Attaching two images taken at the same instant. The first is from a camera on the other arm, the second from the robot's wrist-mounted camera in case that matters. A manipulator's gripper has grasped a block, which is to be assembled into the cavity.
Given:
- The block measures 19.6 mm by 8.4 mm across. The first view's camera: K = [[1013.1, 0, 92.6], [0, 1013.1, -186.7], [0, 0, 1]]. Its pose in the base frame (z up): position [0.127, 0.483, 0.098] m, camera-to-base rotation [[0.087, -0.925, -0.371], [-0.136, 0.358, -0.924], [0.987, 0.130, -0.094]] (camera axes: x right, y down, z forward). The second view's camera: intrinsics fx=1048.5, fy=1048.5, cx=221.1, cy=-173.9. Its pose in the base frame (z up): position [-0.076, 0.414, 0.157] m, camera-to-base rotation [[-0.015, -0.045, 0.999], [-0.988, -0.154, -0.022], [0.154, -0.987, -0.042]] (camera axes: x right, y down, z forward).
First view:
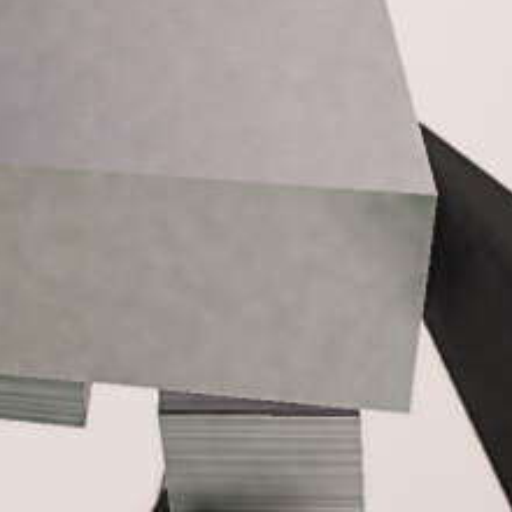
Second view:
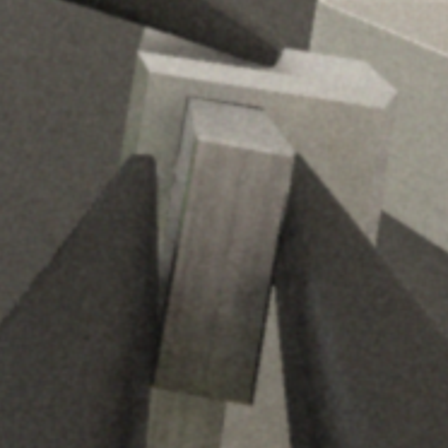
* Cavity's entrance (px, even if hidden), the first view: (241, 309)
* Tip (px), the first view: (255, 375)
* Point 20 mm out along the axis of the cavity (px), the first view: (235, 453)
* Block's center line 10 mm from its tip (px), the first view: (261, 447)
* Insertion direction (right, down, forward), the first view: [-0.02, -0.93, -0.36]
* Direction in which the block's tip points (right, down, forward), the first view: [-0.12, -0.93, -0.34]
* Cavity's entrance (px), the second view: (211, 188)
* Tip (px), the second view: (210, 193)
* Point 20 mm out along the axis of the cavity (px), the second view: (216, 245)
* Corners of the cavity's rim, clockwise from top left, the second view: (186, 95), (264, 107), (237, 283), (158, 271)
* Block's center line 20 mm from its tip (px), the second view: (217, 233)
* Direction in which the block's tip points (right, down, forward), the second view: [-0.04, 0.16, 0.99]
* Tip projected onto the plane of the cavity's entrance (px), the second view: (208, 174)
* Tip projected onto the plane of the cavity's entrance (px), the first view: (258, 316)
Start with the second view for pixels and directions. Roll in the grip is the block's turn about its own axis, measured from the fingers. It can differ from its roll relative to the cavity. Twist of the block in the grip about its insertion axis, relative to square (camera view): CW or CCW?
CW
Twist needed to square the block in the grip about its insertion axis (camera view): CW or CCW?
CCW
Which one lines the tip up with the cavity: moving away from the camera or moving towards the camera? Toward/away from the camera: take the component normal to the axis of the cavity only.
Away
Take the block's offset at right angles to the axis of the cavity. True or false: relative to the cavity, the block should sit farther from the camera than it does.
True
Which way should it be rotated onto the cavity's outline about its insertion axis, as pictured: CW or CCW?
CCW
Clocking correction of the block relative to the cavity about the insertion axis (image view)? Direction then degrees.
CCW 1.6 deg
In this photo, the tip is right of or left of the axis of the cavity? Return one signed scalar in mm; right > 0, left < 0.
-0.2
